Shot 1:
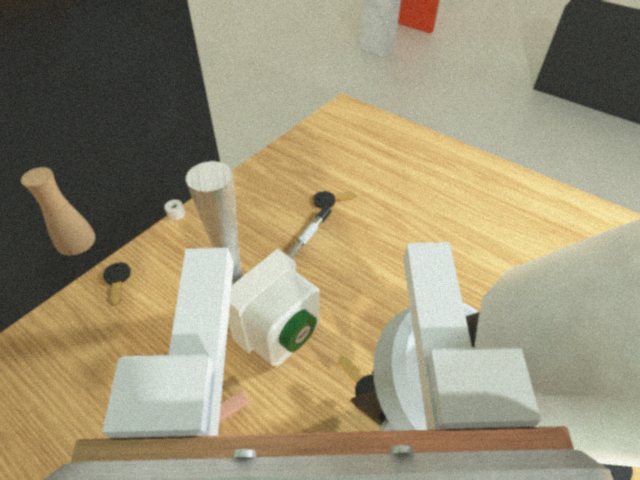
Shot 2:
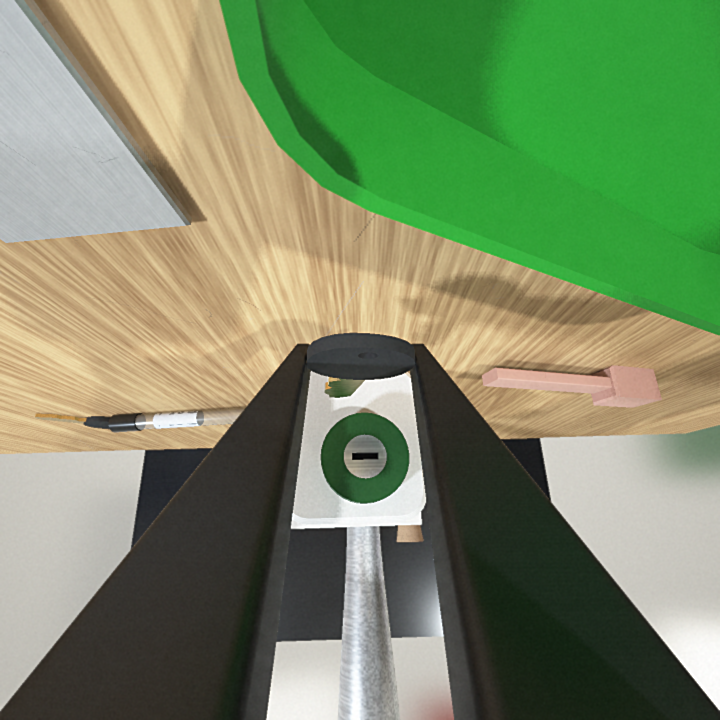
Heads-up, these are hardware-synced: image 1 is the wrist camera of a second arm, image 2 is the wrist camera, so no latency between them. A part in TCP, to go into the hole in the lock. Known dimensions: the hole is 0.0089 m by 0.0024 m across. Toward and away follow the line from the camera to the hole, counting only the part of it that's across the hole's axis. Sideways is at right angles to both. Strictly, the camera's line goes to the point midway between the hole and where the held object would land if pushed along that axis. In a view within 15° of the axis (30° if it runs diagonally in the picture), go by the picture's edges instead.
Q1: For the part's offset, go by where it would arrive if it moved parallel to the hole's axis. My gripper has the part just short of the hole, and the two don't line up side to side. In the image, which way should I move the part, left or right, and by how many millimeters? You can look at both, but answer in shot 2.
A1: Right, 11 mm

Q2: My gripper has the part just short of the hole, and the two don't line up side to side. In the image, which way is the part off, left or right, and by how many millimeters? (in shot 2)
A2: Left, 11 mm

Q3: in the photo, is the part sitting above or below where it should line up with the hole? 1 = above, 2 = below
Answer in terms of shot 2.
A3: 1

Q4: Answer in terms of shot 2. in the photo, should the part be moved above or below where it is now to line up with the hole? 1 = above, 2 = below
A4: 2

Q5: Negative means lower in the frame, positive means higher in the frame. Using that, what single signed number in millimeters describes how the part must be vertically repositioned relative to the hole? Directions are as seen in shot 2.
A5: -14 mm

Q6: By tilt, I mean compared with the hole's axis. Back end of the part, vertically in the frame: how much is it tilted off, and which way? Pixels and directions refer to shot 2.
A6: 3°, down

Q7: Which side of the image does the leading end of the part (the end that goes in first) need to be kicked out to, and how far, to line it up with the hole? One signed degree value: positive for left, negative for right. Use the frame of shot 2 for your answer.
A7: -10°

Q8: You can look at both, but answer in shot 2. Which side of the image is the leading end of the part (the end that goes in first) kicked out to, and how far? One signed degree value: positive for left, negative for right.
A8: 10°

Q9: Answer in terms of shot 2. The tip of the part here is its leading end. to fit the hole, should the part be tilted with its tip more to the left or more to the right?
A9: right
